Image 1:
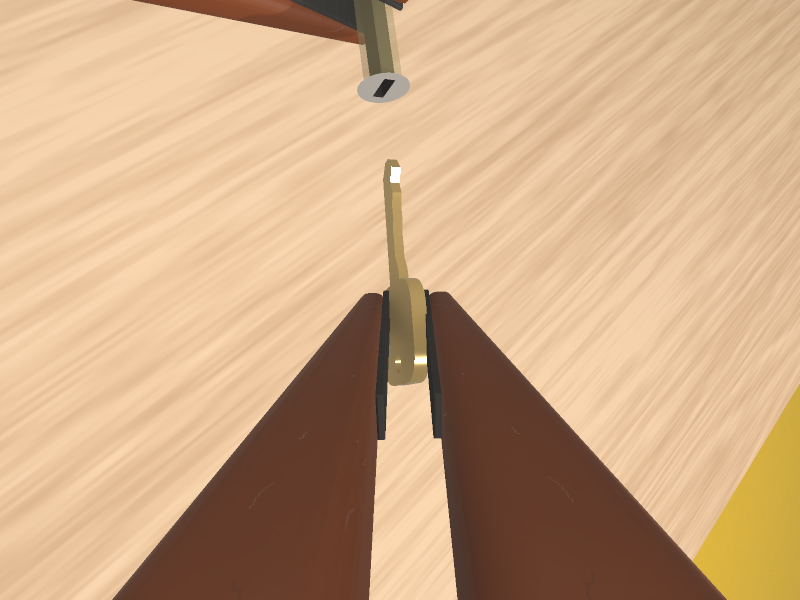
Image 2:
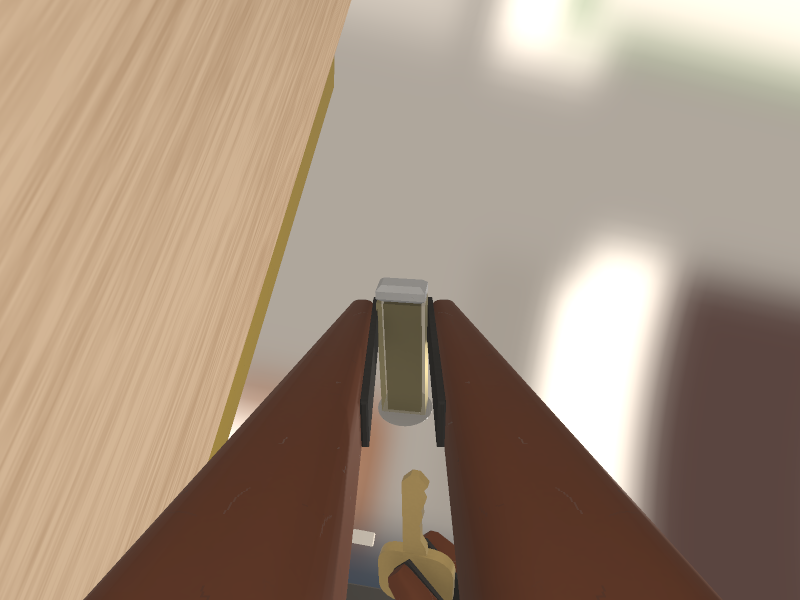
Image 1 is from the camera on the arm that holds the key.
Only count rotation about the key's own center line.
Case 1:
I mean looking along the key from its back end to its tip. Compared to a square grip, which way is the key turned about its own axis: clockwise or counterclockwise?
Clockwise
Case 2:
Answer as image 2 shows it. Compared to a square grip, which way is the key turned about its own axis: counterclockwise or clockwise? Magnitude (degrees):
19° counterclockwise
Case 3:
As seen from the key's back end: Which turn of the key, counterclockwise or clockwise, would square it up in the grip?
Counterclockwise
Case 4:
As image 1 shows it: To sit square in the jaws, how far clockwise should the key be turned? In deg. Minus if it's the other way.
-19
